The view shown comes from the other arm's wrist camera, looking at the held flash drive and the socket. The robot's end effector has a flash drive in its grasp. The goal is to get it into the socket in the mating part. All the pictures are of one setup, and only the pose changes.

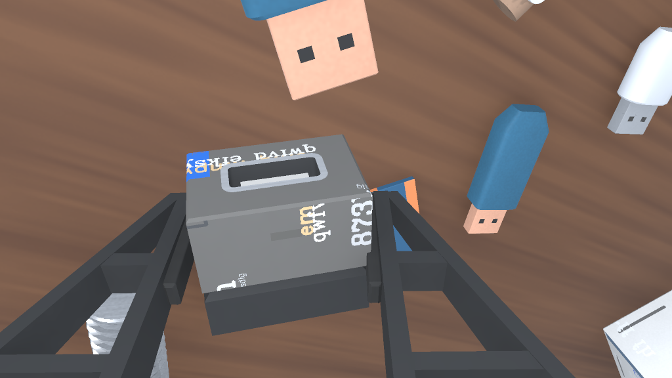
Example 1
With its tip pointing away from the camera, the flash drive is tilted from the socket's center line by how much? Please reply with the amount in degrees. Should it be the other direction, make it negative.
1.5

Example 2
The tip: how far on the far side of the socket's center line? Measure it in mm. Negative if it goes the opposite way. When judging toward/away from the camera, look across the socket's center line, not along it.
4.0

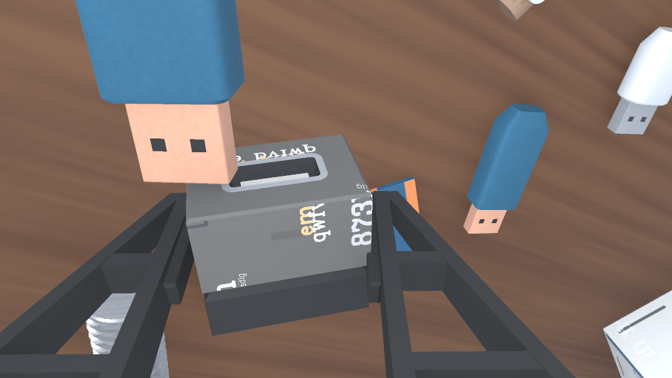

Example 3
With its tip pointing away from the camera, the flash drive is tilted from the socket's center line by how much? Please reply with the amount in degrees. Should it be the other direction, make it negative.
-6.0

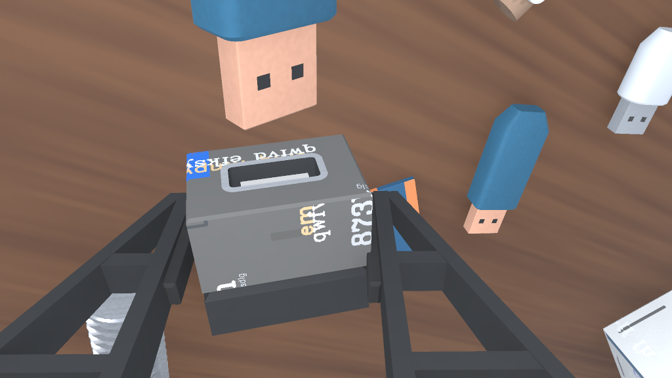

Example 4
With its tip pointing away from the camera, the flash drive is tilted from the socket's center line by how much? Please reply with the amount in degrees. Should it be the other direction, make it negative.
-1.9

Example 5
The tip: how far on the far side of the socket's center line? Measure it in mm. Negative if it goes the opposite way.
1.4
